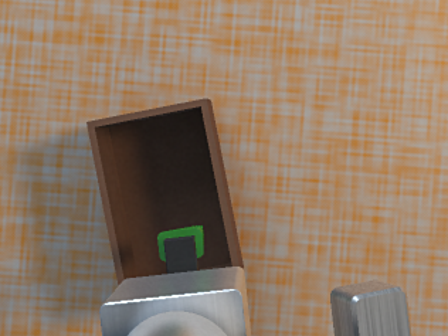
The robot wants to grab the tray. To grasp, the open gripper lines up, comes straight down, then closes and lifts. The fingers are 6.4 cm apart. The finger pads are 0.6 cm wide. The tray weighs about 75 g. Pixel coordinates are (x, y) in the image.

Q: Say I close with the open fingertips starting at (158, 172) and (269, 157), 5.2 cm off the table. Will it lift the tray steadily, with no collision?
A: No.
